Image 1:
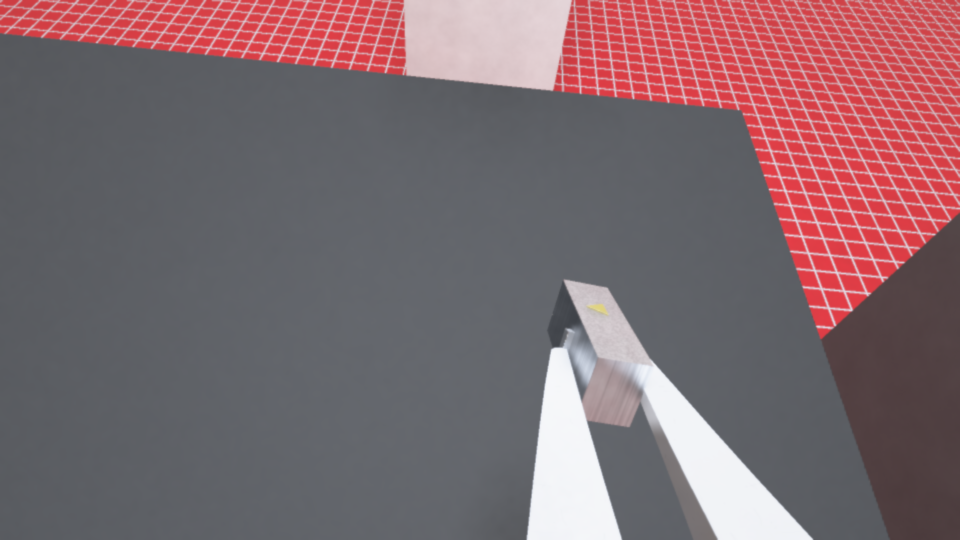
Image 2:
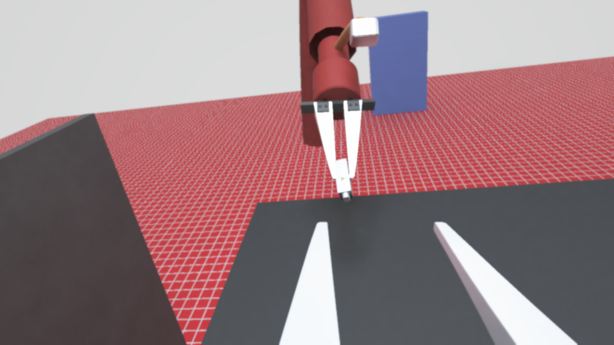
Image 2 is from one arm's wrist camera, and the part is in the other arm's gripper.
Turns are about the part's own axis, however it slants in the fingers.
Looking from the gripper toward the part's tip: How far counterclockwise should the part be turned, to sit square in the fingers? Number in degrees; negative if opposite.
13
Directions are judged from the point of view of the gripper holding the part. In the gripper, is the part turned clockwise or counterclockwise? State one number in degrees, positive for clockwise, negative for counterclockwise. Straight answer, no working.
13
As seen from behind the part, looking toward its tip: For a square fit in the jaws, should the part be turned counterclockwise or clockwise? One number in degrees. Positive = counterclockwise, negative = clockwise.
13
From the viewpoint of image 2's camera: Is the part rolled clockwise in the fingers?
No
